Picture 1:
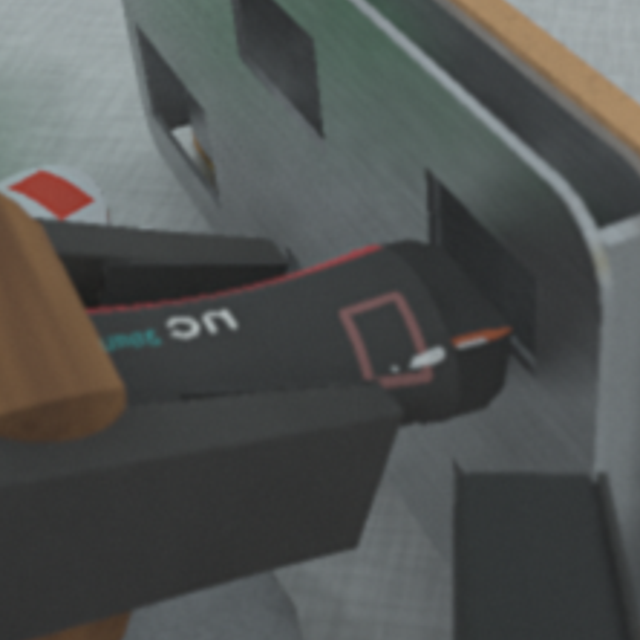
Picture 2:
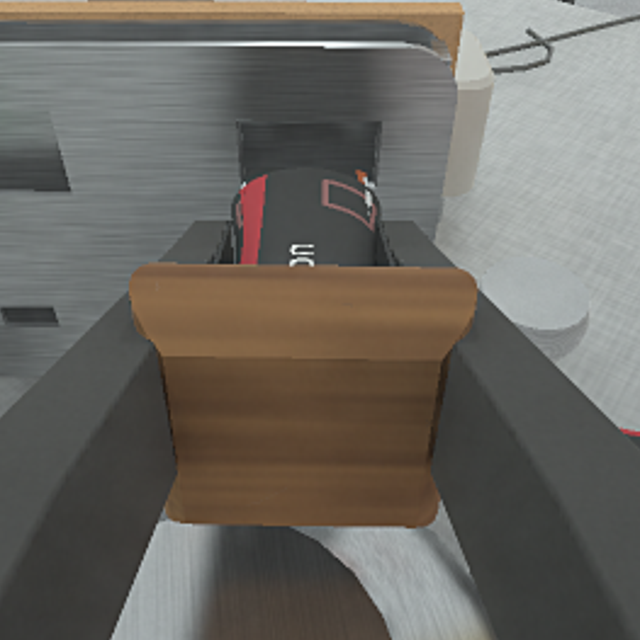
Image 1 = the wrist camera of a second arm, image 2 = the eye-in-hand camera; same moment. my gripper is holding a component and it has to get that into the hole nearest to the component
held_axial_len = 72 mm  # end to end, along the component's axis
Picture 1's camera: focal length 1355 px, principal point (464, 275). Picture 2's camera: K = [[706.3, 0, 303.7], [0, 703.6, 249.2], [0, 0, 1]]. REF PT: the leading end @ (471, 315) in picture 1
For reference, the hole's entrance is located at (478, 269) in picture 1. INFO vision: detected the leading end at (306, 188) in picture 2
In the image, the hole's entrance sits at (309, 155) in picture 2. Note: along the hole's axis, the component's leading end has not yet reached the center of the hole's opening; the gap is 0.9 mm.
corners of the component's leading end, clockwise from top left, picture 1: (440, 246), (513, 328), (504, 387), (434, 303)
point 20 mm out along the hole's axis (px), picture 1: (345, 318)
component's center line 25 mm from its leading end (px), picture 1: (306, 356)
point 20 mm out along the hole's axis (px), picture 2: (308, 215)
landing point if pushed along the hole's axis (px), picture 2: (306, 186)
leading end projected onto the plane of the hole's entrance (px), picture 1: (477, 313)
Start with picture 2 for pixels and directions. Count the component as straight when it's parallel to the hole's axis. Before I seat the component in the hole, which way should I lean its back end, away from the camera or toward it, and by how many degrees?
Away from the camera, by 8 degrees.
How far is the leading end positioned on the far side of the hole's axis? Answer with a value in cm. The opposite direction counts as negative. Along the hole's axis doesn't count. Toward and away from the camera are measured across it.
0.8
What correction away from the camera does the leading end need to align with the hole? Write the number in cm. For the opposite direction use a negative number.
-0.8
